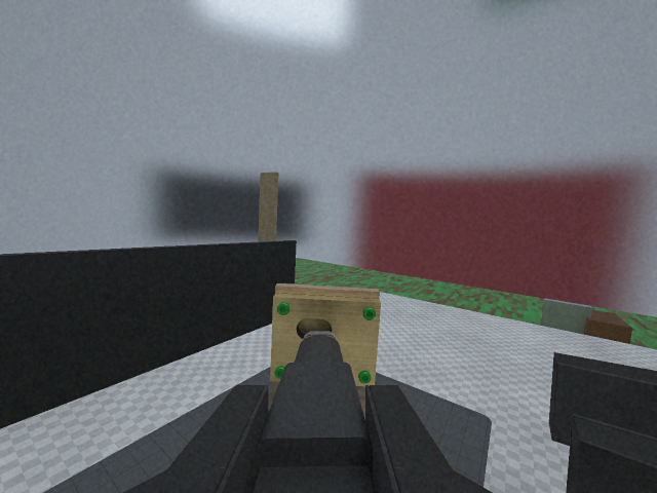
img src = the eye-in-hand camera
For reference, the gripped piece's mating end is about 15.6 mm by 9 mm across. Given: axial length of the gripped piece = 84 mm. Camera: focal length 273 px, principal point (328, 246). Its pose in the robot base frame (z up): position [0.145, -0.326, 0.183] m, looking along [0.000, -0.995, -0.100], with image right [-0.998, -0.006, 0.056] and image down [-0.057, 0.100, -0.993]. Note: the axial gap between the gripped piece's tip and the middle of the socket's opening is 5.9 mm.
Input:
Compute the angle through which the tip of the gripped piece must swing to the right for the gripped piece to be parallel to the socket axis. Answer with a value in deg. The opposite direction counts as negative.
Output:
1
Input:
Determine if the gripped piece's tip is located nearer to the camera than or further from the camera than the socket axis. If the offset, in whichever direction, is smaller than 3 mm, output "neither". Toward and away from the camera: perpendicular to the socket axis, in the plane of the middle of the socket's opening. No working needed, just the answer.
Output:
neither
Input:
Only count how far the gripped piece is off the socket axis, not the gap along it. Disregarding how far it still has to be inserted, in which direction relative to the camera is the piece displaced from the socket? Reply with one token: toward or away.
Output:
away
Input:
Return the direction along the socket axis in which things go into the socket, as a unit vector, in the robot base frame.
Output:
[0.00, -1.00, 0.00]
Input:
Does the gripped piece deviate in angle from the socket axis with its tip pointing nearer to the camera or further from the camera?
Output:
further
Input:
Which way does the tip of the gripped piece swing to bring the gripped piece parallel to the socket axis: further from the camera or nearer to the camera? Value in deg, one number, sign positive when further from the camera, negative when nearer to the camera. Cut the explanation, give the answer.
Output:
-2
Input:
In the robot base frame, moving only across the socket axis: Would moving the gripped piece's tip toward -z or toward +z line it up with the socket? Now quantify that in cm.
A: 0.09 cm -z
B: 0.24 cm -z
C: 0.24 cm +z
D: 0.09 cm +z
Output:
C
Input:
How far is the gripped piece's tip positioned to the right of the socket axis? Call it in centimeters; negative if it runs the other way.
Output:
0.33
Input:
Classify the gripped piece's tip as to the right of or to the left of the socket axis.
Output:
right
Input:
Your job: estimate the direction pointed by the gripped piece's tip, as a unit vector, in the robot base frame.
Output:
[0.02, -1.00, -0.03]
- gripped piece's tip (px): (319, 339)
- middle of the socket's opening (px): (314, 329)
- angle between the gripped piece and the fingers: 4 deg
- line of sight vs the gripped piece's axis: 23 deg
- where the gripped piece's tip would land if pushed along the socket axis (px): (320, 334)
